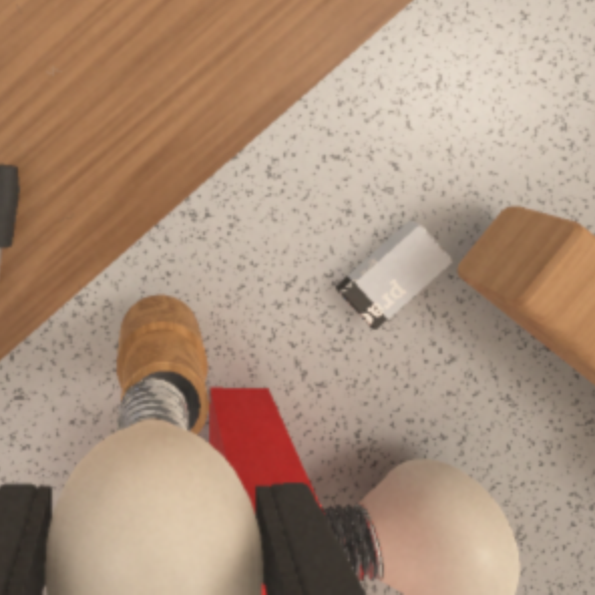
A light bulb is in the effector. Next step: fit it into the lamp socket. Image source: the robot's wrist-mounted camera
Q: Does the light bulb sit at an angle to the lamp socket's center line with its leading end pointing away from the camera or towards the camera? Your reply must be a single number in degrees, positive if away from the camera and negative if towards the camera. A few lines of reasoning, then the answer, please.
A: Leading end at (152, 410)
30 mm back along its center line: (153, 510)
If it were straight, that would be at (155, 512)
The difference has a component of 1.9 px towards the camera
At about 5.41 px/mm, that's 1.9 / 5.41 = 0.4 mm
Its tail end leans asin(0.4 / 30) = 1° that way, so its leading end points away from the camera
Final answer: 1
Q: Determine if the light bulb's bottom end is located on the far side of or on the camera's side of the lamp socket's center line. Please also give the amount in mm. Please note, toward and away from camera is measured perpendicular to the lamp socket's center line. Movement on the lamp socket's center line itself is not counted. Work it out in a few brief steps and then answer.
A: Leading end at (152, 410), lamp socket at (164, 406)
Gap along the axis ≈ 0.3 mm
Pushed straight in, it lands at (152, 410)
Its miss has a component of 3.1 px away from the camera
Scale that way ≈ 4.07 px/mm
Offset = 3.1 / 4.07 = 0.8 mm
Final answer: Far side, 0.8 mm
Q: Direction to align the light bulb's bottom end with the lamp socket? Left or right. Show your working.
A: Leading end at (152, 410), lamp socket at (164, 406)
Gap along the axis ≈ 0.3 mm
Pushed straight in, it lands at (152, 410)
Its miss has a component of 12.0 px left
Scale that way ≈ 4.11 px/mm
Offset = 12.0 / 4.11 = 2.9 mm
Final answer: Right
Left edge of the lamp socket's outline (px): (129, 408)
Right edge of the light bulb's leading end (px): (184, 409)
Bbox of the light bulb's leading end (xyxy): [121, 379, 184, 442]
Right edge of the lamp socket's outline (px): (200, 404)
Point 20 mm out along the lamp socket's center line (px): (168, 465)
